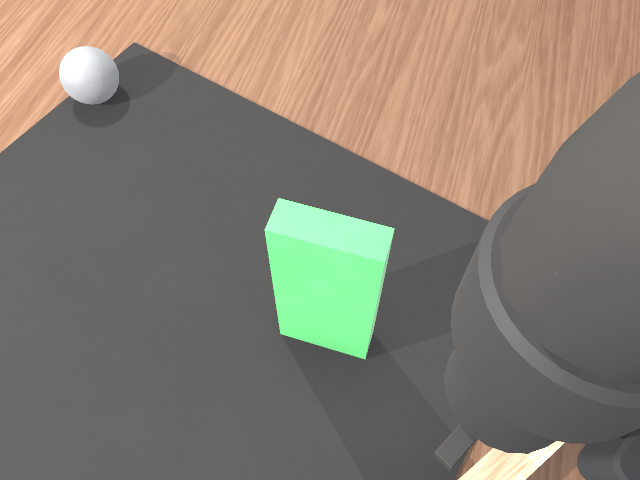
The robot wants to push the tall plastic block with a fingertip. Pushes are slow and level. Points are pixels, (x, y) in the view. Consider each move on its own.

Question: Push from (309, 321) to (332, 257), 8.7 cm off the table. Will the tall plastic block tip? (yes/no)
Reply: yes

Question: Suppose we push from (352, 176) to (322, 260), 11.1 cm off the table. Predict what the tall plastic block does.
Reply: It starts to tip over.
